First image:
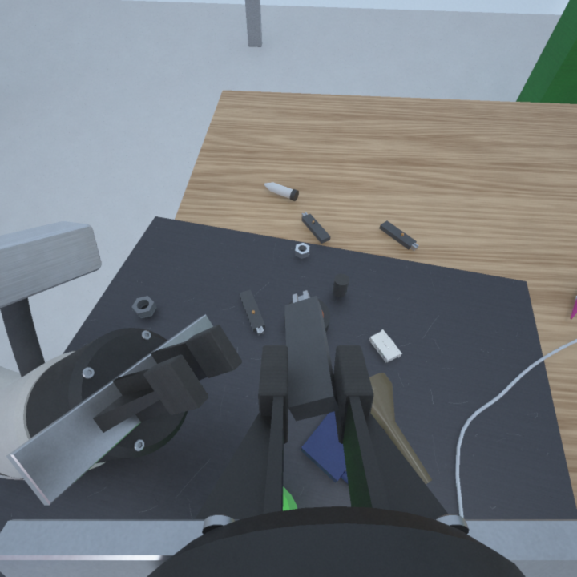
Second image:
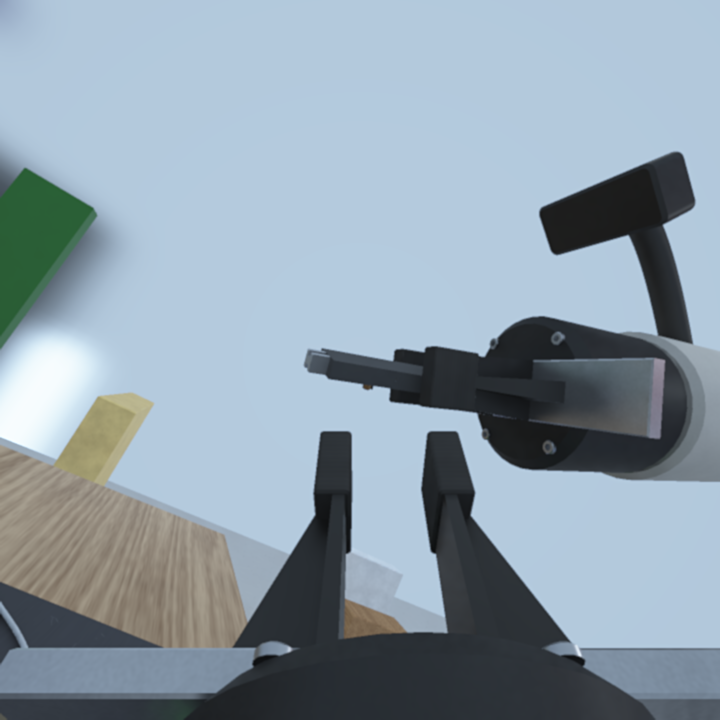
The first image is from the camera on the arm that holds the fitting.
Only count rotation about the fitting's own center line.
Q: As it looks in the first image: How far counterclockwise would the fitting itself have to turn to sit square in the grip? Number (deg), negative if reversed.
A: -20
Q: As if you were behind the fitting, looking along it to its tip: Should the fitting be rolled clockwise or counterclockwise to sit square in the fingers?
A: clockwise
